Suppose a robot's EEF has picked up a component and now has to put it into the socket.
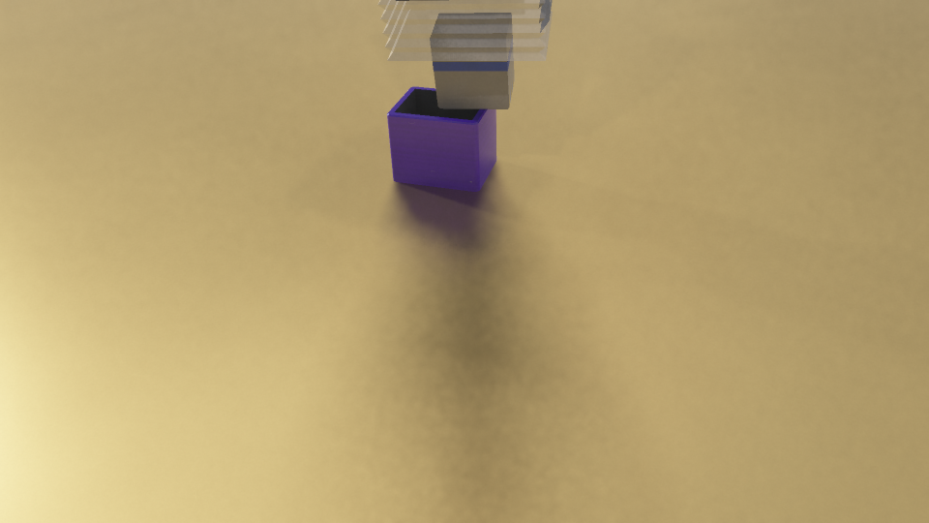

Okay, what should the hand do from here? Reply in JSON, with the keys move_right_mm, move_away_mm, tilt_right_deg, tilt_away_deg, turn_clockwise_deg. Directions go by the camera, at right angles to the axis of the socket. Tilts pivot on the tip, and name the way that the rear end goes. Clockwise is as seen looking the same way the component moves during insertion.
{"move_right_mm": -10.3, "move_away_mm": -1.3, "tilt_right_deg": 3, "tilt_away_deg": 9, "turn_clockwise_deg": 8}

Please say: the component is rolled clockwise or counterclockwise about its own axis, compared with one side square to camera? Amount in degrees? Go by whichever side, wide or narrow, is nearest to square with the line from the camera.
clockwise, 10.3°
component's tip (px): [477, 95]
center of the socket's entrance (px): [442, 103]
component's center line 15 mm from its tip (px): [473, 49]
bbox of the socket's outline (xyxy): [394, 88, 489, 120]
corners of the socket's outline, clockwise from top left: [414, 88], [489, 95], [472, 120], [394, 112]
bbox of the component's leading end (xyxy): [440, 82, 512, 109]
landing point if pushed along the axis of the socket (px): [477, 100]
